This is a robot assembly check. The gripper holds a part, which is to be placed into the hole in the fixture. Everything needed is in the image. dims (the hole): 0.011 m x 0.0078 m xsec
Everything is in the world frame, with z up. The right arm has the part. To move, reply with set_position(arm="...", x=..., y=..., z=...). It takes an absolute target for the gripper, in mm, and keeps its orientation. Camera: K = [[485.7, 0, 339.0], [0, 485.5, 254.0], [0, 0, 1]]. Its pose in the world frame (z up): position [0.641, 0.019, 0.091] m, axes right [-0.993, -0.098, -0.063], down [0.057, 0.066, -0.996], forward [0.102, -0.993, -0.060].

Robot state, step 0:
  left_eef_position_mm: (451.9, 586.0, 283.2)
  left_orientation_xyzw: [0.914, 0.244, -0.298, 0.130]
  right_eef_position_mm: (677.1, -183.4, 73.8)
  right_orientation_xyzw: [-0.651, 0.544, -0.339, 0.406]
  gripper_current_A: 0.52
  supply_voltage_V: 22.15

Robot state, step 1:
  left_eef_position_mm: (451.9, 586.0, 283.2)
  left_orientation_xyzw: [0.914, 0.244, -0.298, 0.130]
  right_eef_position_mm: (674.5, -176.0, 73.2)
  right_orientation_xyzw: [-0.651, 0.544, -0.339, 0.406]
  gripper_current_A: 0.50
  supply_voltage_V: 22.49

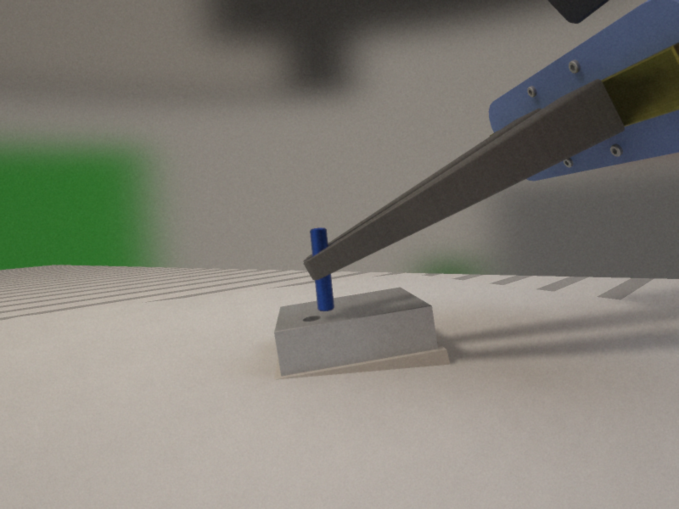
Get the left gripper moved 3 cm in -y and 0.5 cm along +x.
set_position(arm="left", x=456.9, y=556.0, z=283.2)
